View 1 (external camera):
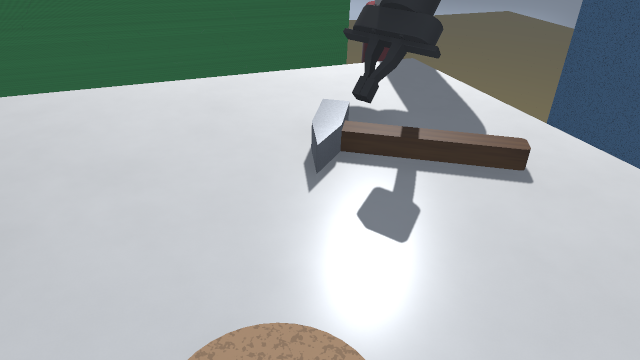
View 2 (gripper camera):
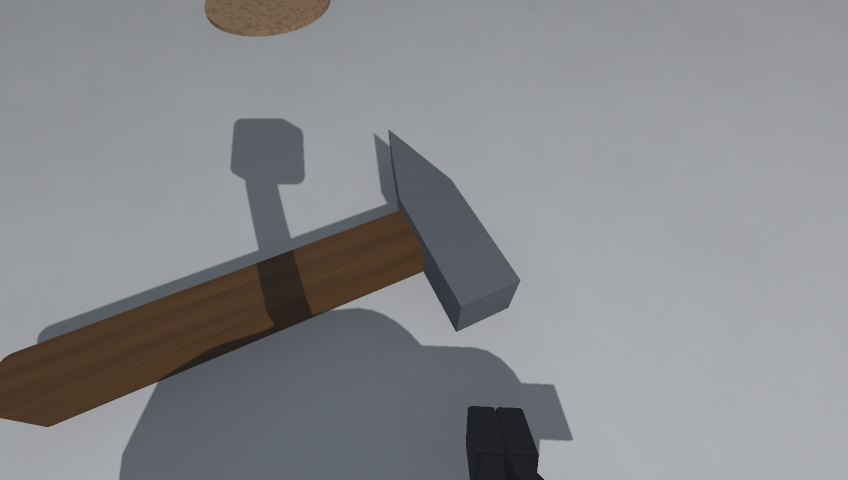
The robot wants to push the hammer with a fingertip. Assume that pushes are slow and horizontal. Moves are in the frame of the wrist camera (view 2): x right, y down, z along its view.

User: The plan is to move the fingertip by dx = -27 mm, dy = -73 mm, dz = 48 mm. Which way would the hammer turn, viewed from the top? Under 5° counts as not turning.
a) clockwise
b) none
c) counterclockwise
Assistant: b
